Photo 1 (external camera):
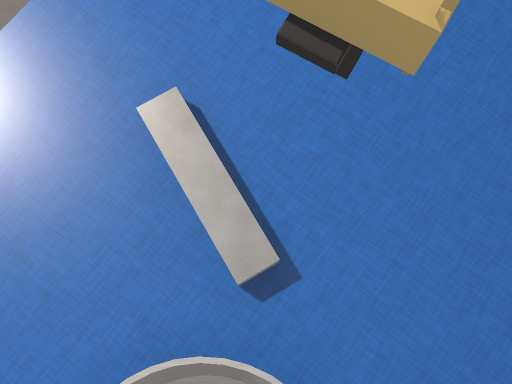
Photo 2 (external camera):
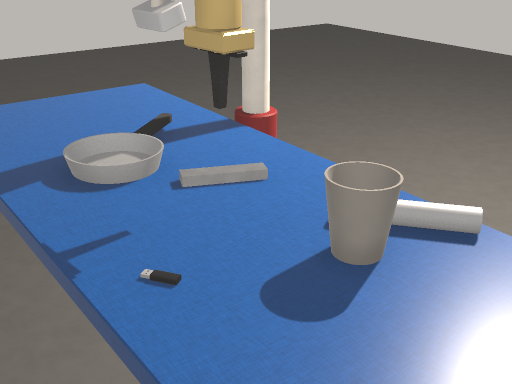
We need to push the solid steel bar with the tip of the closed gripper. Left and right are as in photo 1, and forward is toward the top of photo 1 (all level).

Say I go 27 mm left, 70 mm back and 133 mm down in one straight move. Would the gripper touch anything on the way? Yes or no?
Yes
